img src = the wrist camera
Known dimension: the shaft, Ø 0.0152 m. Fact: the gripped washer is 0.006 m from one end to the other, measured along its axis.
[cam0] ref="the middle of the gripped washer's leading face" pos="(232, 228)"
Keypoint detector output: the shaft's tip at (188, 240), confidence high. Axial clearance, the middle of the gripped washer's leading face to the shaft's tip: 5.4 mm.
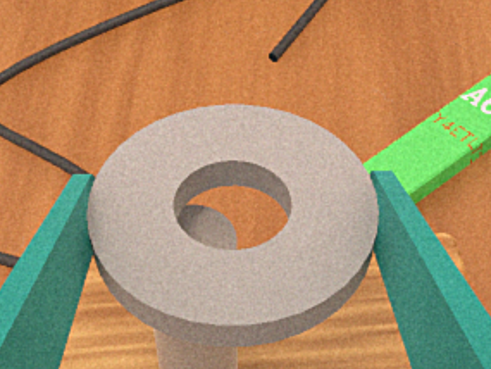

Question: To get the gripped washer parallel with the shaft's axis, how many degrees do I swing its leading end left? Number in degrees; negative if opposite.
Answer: 0
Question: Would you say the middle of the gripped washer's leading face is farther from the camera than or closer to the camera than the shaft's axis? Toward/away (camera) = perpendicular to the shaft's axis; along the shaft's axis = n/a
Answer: closer
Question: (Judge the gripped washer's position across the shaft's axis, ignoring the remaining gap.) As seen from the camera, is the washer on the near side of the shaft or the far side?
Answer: near
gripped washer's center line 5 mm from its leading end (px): (232, 206)
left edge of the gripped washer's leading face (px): (92, 234)
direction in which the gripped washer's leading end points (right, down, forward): [0.02, 0.62, 0.78]
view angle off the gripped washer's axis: 40 degrees
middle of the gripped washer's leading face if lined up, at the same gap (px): (187, 218)
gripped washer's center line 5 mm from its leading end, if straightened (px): (232, 206)
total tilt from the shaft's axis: 0 degrees
